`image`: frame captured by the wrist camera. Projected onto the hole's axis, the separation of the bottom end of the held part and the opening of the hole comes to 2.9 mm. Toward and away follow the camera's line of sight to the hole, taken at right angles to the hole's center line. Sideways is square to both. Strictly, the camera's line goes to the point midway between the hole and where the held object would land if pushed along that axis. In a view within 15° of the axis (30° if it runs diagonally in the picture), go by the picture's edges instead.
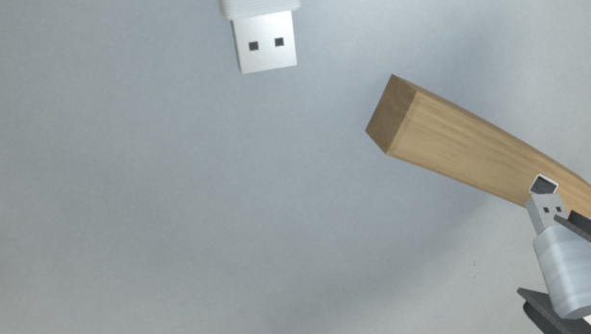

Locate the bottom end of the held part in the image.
(541, 198)
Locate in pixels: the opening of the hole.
(543, 187)
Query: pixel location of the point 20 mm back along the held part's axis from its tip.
(565, 258)
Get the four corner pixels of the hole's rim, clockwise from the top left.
(538, 175), (557, 185), (548, 199), (529, 190)
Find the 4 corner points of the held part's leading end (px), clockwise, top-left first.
(530, 193), (558, 192), (551, 202), (523, 203)
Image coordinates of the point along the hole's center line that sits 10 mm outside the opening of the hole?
(564, 206)
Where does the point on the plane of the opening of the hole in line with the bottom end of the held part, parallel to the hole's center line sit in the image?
(535, 192)
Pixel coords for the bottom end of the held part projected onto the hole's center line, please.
(549, 193)
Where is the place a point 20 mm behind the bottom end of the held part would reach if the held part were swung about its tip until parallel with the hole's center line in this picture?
(583, 240)
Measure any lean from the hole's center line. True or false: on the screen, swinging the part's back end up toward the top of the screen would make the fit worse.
False
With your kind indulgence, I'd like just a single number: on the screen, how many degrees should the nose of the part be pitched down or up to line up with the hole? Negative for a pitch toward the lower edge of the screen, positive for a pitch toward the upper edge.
-21°
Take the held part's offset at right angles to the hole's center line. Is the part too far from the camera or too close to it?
Too close to the camera, by 2.1 mm.
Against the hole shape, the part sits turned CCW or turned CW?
CCW
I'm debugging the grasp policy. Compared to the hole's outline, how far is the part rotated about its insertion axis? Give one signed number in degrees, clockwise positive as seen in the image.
-23°
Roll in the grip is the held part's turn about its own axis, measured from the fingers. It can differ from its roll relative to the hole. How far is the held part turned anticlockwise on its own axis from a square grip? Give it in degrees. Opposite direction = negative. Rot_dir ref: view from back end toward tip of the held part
+23
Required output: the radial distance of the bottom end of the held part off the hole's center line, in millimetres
3.5 mm
